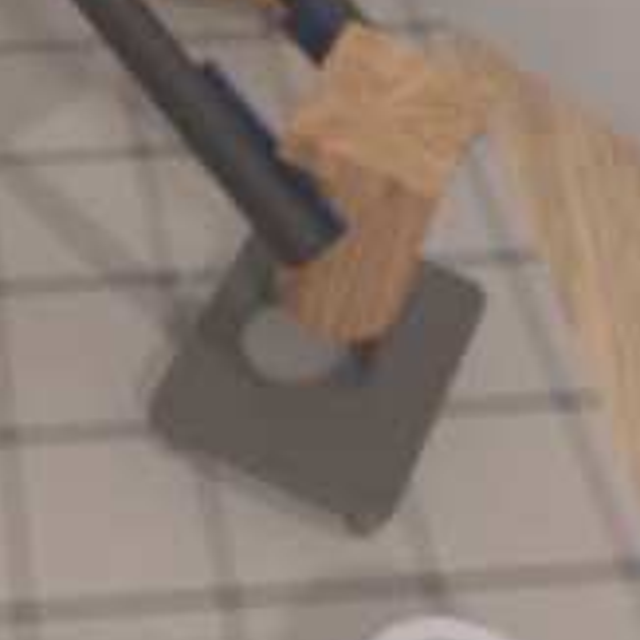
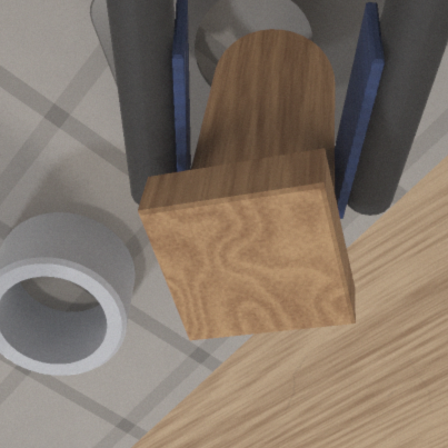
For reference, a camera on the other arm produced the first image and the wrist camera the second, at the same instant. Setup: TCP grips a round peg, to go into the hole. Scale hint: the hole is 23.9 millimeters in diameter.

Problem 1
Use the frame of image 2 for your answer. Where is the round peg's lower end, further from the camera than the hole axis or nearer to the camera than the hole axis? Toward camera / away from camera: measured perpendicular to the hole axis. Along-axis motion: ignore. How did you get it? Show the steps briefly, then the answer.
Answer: Image 2: leading end at (273, 85), hole at (253, 48)
Image 1: leading end at (339, 283), hole at (310, 342)
Let g be the gap along the axis, d the offset away from image 2's camera, and s the offset to the right in image 2
s ≈ 3.1 mm
In image 2 it looks 7.0 mm out along the axis: 0.33 g + 0.94 d - 0.03 s = 7.0
In image 1 it looks 11.2 mm out along the axis: 0.64 g - 0.31 d + 0.71 s = 11.2
Solving: g = 15.1 mm, d = 2.2 mm
Final answer: further
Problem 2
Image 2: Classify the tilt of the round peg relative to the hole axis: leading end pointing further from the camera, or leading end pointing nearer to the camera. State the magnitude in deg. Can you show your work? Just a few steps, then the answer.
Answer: If it were straight, the round peg would be seen about 22° from end-on
It's seen about 29° from end-on
Its tail end leans 29 - 22 = 7° further from the camera, so its leading end points nearer to the camera
Final answer: 7° nearer
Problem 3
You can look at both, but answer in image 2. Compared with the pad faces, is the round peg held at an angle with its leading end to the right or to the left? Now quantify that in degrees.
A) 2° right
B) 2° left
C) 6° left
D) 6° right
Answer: D
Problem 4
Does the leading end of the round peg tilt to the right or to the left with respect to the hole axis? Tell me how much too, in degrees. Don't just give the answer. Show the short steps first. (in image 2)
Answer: Leading end at (273, 85)
50 mm back along its center line: (251, 259)
If it were straight, that would be at (290, 224)
The difference has a component of 42.8 px to the left
At about 7.32 px/mm, that's 42.8 / 7.32 = 5.8 mm
Its tail end leans asin(5.8 / 50) = 7° that way, so its leading end points to the right
Final answer: 7° right
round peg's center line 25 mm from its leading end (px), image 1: (362, 203)
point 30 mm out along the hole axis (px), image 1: (329, 230)
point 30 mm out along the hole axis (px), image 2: (258, 108)
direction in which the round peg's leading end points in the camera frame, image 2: [0.13, -0.63, 0.77]
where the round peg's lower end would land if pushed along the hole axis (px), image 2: (270, 57)
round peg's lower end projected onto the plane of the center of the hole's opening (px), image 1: (329, 338)
